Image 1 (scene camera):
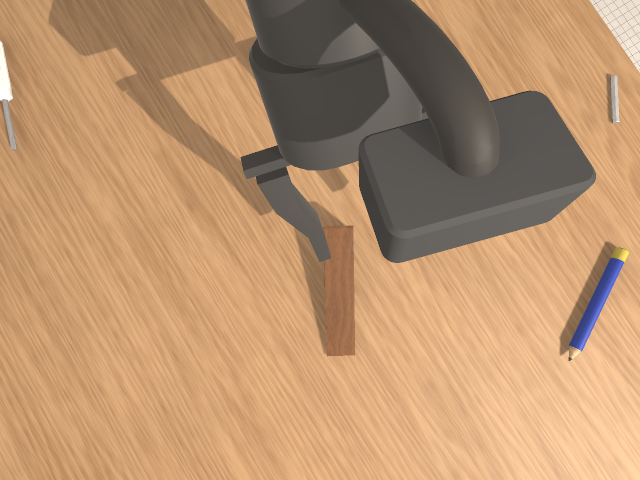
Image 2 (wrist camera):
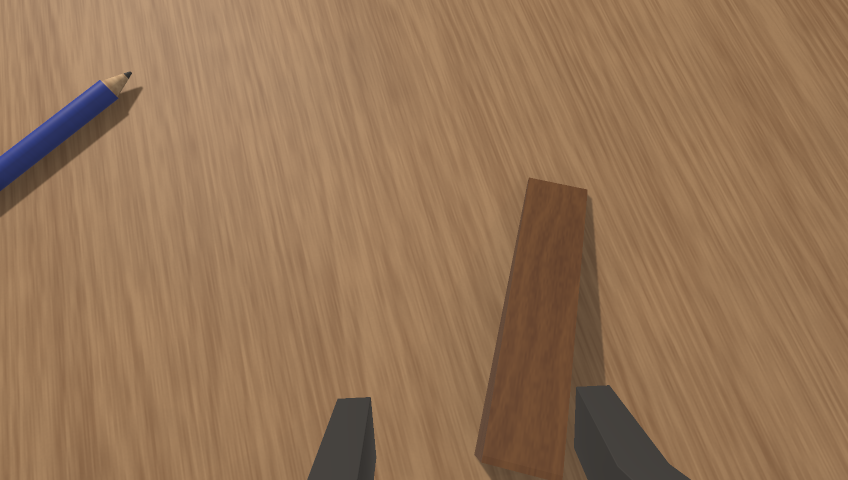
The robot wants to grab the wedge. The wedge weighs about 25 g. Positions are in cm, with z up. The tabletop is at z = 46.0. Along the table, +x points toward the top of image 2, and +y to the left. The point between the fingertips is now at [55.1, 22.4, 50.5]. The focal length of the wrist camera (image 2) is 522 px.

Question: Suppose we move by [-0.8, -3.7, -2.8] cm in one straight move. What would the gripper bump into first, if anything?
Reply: The wedge

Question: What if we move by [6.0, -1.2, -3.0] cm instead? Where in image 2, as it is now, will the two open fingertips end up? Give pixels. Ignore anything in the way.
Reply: [422, 248] and [573, 240]
